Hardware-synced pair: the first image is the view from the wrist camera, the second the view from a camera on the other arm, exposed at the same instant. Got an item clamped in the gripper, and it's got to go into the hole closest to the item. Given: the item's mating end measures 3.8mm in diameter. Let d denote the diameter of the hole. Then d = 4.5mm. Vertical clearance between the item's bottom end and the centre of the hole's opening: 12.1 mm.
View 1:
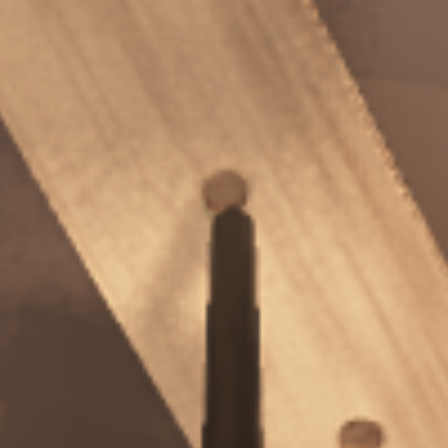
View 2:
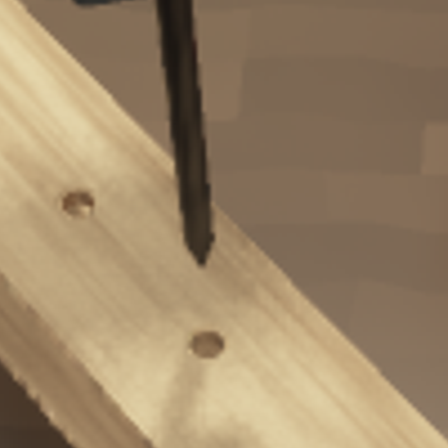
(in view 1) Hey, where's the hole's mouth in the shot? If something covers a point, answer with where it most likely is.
(226, 195)
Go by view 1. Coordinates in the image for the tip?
(232, 206)
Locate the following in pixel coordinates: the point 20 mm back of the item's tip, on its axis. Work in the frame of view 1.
(232, 297)
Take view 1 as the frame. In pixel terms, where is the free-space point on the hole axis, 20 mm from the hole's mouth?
(235, 276)
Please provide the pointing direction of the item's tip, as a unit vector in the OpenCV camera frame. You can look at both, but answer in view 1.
[0.00, -0.20, 0.98]
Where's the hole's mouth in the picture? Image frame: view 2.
(207, 342)
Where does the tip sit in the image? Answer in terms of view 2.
(201, 266)
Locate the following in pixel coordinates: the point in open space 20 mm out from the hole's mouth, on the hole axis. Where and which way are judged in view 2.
(204, 248)
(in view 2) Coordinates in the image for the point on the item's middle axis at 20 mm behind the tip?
(190, 162)
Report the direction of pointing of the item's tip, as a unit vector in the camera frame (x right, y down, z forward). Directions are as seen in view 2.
[0.03, 0.44, 0.90]
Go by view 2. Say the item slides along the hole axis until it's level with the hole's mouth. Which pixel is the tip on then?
(203, 322)
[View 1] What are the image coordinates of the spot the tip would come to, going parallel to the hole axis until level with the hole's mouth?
(227, 162)
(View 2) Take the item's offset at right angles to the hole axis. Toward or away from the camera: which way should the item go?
Toward the camera
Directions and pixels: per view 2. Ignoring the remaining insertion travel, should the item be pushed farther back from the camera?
No.
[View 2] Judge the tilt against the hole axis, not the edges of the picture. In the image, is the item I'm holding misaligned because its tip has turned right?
Yes
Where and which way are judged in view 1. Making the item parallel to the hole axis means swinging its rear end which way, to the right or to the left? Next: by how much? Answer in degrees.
right, 2 deg
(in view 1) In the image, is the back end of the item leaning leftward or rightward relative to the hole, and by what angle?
Leftward, 2°
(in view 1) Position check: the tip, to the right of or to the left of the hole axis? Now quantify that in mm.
0 mm
